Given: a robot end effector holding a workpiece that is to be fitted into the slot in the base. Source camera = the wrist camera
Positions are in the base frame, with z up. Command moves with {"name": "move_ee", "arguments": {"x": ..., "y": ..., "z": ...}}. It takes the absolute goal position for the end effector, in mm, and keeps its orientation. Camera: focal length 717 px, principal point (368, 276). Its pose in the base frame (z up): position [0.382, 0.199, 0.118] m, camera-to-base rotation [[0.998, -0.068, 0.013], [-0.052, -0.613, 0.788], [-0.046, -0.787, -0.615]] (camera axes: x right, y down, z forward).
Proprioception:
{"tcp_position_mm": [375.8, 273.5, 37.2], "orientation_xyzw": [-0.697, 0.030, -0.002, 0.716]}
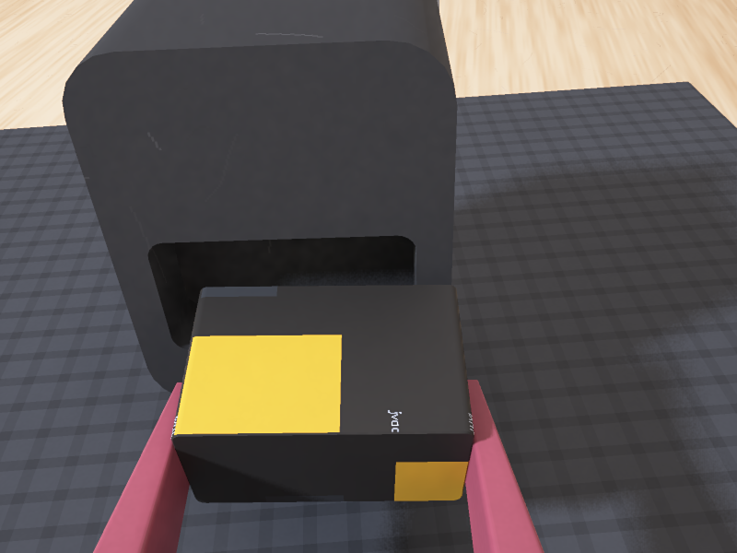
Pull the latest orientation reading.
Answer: [-0.697, 0.030, -0.002, 0.716]
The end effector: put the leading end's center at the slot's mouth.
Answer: {"name": "move_ee", "arguments": {"x": 368.9, "y": 278.4, "z": 39.9}}
